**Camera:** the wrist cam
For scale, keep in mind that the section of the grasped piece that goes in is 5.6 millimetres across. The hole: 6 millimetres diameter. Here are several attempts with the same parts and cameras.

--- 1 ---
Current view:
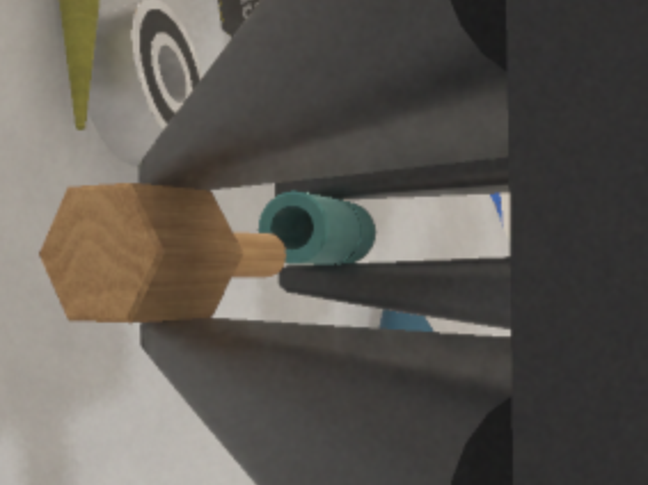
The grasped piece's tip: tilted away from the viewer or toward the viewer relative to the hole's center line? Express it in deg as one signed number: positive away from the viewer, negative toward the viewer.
-8
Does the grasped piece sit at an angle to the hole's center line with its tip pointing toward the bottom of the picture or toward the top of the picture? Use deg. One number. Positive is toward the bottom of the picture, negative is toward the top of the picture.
-1
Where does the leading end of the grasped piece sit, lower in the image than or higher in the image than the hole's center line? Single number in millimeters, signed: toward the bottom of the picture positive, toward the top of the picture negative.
3.9
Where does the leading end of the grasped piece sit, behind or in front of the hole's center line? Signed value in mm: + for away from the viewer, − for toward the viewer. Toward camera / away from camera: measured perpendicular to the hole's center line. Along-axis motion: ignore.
0.0
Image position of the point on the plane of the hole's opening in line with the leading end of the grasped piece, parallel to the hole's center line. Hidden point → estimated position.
(289, 256)
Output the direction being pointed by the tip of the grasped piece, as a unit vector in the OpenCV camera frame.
[0.62, 0.01, 0.78]

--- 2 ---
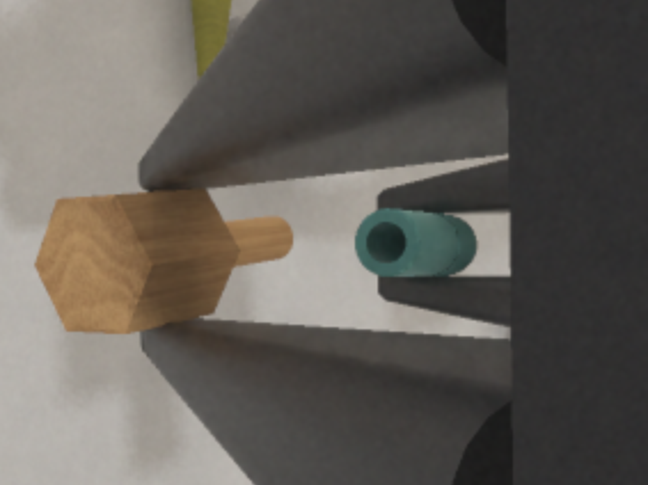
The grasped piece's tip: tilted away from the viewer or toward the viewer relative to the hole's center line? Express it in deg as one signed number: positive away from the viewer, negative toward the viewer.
-4
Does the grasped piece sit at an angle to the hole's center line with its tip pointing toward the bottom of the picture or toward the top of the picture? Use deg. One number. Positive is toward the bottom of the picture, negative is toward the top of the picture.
-6
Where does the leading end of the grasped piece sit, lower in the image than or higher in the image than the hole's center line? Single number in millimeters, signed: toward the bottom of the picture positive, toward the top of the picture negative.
0.0
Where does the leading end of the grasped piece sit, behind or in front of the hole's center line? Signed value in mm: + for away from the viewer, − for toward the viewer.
3.8
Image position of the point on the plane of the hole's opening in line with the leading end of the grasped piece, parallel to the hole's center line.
(360, 241)
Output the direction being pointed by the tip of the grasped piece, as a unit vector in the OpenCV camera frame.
[0.67, -0.08, 0.73]
